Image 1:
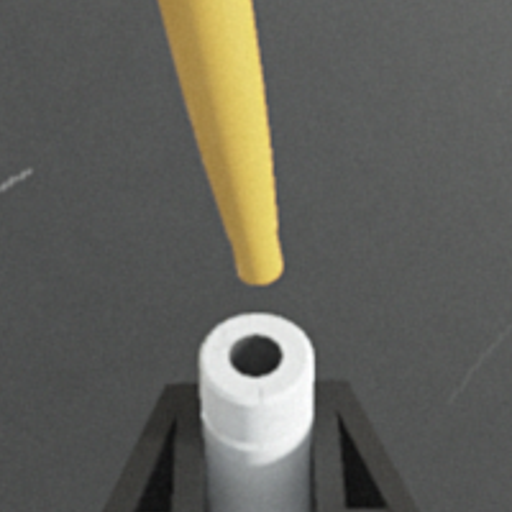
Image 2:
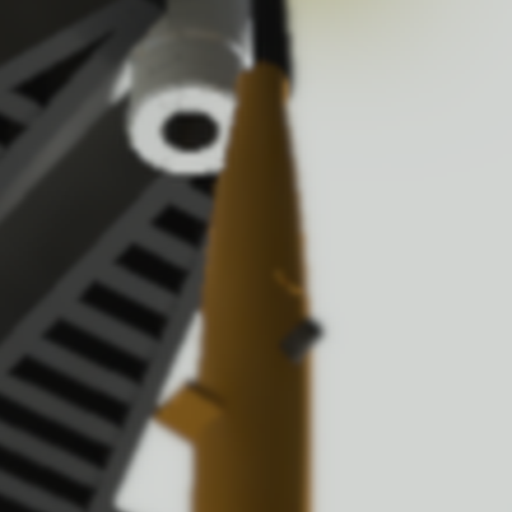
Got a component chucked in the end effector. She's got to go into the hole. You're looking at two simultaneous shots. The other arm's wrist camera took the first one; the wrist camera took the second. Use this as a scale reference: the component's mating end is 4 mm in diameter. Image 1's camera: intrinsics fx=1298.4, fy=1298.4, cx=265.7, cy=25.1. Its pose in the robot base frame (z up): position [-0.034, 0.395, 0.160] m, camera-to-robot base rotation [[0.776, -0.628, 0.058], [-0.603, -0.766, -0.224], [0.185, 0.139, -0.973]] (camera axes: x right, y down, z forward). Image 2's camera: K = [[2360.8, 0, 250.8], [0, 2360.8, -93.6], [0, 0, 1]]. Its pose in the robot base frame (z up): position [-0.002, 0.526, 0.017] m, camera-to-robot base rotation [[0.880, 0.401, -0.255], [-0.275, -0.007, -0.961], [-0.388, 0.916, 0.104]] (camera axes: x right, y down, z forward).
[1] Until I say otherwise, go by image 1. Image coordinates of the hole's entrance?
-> [255, 355]

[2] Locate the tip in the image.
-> [260, 270]

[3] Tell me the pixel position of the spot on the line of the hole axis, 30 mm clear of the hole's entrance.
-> [250, 88]

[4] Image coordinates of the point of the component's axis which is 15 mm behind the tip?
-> [232, 134]

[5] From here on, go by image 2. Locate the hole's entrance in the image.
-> [190, 131]

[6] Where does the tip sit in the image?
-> [261, 84]

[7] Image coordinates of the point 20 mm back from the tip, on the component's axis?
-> [258, 232]

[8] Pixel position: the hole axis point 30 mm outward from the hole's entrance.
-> [187, 432]

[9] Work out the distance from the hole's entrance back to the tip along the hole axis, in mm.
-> 2

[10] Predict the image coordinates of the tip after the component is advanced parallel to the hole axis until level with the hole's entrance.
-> [261, 71]

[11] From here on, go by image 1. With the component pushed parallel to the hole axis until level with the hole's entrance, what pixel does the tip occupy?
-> [260, 281]

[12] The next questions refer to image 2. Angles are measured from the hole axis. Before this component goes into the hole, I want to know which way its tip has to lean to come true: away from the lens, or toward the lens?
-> Toward the lens

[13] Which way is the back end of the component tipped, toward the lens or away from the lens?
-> Toward the lens

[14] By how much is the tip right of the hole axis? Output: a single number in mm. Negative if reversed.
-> 6

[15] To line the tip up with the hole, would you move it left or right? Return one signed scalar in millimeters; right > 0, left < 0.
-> -6

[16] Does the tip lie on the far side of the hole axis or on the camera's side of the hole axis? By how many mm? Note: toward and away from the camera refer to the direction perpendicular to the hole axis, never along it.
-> 6 mm to the camera's side

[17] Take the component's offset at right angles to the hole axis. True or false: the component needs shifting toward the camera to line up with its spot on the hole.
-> False
